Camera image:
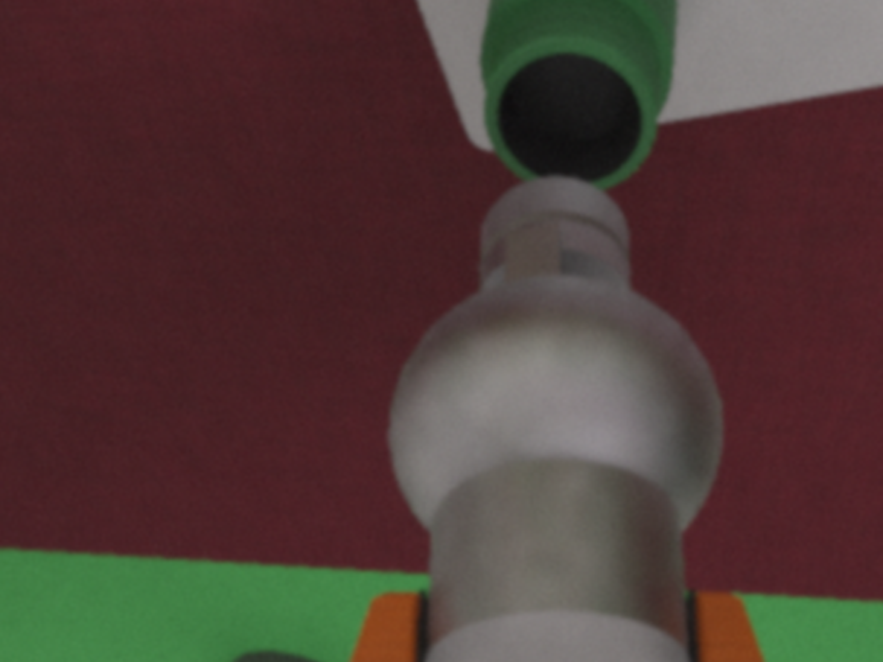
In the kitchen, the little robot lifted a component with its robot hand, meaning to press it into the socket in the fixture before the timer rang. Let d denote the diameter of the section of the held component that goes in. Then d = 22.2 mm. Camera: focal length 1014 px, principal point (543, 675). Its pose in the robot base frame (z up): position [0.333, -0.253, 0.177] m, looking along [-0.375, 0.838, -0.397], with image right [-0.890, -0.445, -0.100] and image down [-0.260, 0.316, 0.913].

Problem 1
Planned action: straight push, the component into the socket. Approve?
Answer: No. Swing the component's tail end 5.7° left, pivoting on its tip. Then guide it straight in.
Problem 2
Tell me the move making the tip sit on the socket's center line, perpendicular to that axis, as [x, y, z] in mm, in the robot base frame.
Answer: [-0.1, -0.1, 0.0]
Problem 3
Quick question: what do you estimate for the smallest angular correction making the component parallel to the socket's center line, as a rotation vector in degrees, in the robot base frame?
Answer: [-2, 5, 0]
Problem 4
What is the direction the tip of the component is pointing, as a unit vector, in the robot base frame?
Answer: [0.09, 0.04, -0.99]
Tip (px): (554, 235)
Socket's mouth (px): (569, 123)
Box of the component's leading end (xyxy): [485, 177, 623, 286]
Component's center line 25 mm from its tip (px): (555, 367)
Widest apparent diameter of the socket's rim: 146 px
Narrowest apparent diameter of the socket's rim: 130 px
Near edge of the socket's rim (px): (578, 53)
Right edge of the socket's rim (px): (641, 134)
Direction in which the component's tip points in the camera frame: [0.00, -0.92, 0.39]
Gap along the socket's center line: 24.4 mm
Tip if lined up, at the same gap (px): (555, 235)
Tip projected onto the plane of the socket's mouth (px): (569, 123)
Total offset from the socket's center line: 0.1 mm
